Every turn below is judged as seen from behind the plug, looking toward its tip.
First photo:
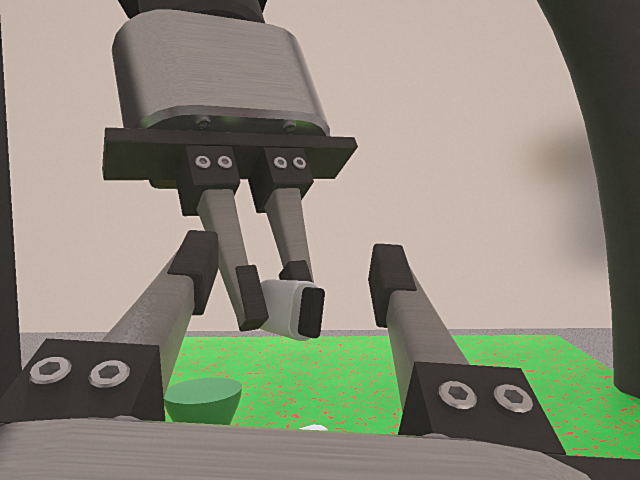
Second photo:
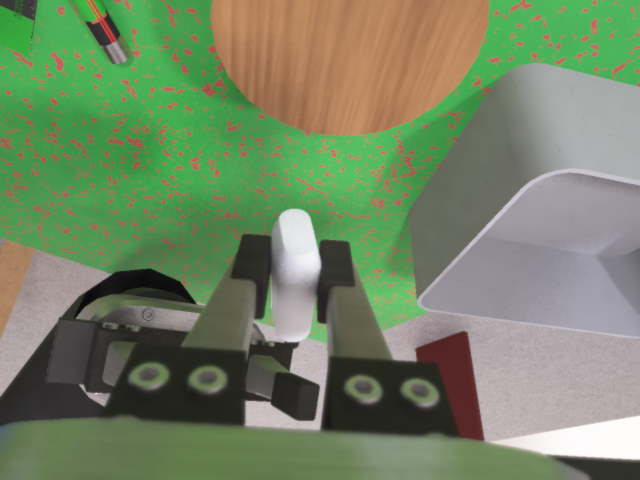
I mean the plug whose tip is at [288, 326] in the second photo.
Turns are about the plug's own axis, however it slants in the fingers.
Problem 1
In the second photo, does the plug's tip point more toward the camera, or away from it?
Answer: Away
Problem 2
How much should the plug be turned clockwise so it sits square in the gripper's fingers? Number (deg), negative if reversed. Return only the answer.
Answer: +13
